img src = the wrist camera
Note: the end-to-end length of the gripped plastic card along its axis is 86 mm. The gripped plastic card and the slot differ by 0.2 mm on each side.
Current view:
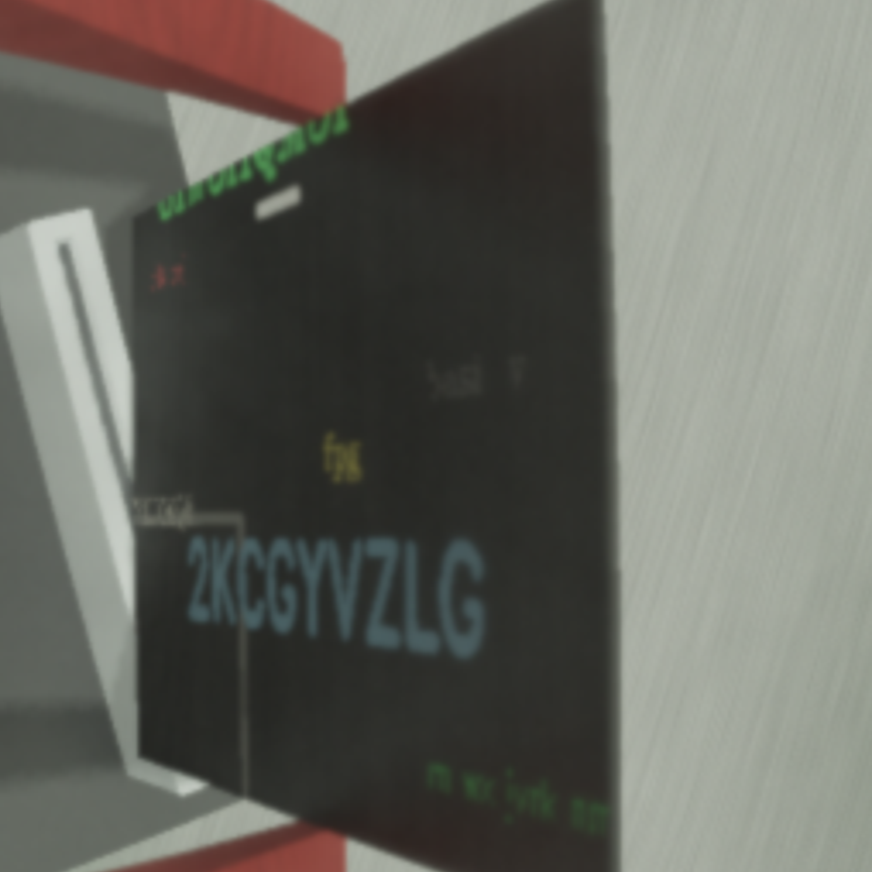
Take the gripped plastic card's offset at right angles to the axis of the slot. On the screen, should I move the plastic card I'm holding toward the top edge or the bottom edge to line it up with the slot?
bottom
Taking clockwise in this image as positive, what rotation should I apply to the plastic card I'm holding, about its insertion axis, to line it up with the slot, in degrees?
-16°
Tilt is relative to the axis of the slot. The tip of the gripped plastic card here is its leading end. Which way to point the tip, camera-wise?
Toward the camera.
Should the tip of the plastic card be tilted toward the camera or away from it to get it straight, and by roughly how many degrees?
Toward the camera, 6°
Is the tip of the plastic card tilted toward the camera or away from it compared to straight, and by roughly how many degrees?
Away from the camera, 6°
